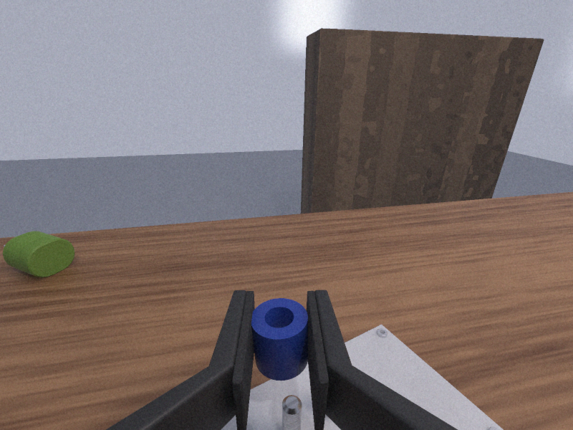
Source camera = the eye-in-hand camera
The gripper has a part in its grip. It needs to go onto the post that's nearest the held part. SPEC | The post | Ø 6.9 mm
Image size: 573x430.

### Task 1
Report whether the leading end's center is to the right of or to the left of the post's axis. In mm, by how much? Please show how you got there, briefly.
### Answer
Leading end at (281,357), post at (292,402)
Gap along the axis ≈ 19.4 mm
Pushed straight on, it lands at (281,396)
Its miss has a component of 10.4 px to the left
Scale that way ≈ 2.88 px/mm
Offset = 10.4 / 2.88 = 3.6 mm
=> 3.6 mm left

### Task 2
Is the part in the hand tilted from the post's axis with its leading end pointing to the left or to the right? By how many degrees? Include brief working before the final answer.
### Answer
Leading end at (281,357)
10 mm back along its center line: (280,333)
If it were straight, that would be at (281,334)
The difference has a component of 1.6 px to the left
At about 3.26 px/mm, that's 1.6 / 3.26 = 0.5 mm
Its top leans asin(0.5 / 10) = 3° that way, so its leading end points to the right
=> 3° right

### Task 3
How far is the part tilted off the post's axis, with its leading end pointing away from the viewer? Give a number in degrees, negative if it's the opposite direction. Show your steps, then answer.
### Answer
If it were straight, the part would be seen about 40° from end-on
It's seen about 40° from end-on
Its top leans 40 - 40 = 0°
=> 0

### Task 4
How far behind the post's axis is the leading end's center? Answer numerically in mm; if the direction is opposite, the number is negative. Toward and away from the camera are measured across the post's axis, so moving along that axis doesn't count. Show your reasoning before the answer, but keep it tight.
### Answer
Leading end at (281,357), post at (292,402)
Gap along the axis ≈ 19.4 mm
Pushed straight on, it lands at (281,396)
Its miss has a component of 5.6 px away from the viewer
Scale that way ≈ 2.82 px/mm
Offset = 5.6 / 2.82 = 2.0 mm
=> 2.0

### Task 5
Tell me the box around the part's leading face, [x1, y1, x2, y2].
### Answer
[255, 336, 308, 381]

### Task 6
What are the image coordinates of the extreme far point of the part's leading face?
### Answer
(282,336)

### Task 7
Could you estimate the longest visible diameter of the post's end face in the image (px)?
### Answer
13

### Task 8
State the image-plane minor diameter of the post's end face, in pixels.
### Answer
13

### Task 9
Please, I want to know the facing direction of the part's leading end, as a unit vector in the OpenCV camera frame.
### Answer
[0.04, 0.91, 0.42]

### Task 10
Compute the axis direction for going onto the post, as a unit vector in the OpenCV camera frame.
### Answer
[-0.01, 0.90, 0.43]
